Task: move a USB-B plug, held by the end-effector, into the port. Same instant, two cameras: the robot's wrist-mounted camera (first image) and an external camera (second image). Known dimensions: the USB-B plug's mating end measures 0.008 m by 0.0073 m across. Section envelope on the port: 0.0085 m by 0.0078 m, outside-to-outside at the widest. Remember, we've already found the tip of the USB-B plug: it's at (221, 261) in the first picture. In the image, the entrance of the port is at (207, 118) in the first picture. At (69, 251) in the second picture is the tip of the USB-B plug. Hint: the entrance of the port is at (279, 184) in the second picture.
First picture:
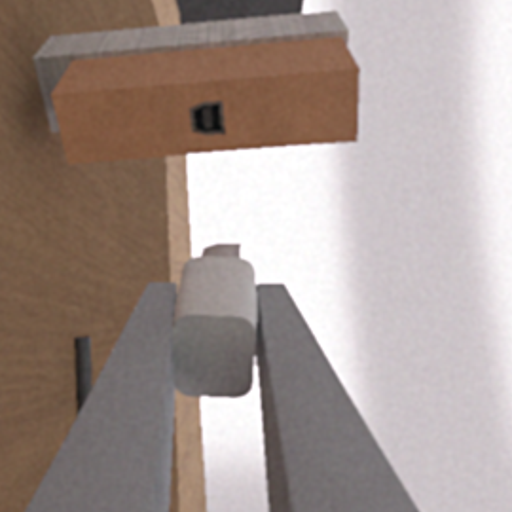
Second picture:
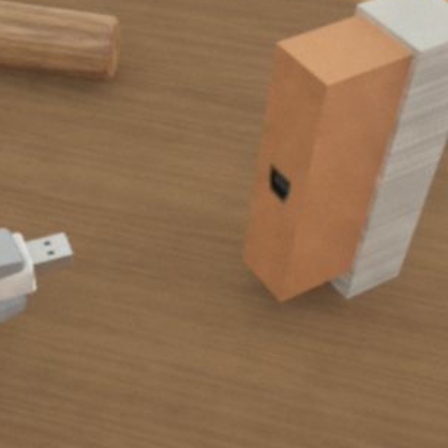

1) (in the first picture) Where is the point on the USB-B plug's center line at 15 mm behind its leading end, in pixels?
(218, 303)

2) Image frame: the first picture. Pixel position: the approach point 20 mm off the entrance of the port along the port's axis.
(205, 150)

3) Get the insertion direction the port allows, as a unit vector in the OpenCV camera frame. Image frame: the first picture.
[0.02, -0.51, 0.86]

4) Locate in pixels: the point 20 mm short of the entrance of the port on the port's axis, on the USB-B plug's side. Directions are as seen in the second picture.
(224, 206)

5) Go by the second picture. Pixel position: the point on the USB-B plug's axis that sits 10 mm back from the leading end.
(34, 260)

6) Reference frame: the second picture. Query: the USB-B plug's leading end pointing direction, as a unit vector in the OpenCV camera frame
[0.95, -0.26, 0.19]

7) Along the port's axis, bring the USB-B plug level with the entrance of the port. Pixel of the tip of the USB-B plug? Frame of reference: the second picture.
(276, 169)

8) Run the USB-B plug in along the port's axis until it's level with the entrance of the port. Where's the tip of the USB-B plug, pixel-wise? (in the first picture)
(221, 110)

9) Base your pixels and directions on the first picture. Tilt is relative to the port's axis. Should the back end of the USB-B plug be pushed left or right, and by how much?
Right, 2°

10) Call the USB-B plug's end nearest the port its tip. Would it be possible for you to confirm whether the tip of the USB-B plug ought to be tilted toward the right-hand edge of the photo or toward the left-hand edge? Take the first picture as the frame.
It ought to be tilted toward the left-hand edge.

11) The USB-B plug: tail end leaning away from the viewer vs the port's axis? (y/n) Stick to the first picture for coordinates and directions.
No

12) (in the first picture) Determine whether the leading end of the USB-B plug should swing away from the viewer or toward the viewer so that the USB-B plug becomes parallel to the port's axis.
Toward

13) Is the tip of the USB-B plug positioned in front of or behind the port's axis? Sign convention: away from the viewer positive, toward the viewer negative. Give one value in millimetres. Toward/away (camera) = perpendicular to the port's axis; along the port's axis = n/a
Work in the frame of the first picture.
-2.7

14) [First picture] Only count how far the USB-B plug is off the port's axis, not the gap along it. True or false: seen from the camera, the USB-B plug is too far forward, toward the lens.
True

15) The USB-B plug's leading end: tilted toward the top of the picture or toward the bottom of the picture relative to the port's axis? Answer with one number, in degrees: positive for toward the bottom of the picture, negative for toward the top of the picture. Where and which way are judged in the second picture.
+7
